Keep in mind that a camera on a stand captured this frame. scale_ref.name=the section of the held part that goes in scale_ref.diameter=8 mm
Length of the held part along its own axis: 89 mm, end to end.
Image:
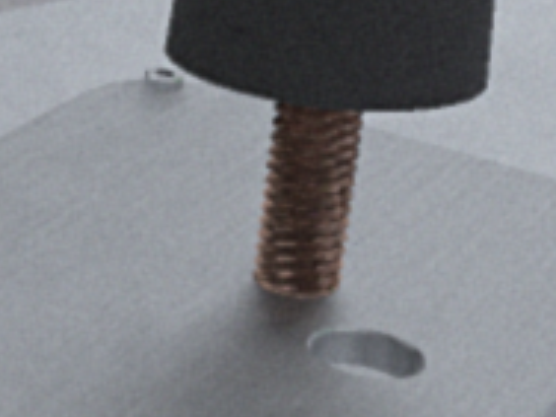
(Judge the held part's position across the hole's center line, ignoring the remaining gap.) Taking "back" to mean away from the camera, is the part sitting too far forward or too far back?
too far back
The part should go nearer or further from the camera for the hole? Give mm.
Nearer, 11 mm.
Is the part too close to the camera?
No.
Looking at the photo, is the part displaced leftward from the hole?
Yes
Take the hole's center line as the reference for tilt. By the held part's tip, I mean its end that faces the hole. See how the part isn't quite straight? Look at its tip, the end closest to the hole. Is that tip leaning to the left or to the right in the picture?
Right
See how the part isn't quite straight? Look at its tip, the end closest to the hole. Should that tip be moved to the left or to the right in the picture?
Left
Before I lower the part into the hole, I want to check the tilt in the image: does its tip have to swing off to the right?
No
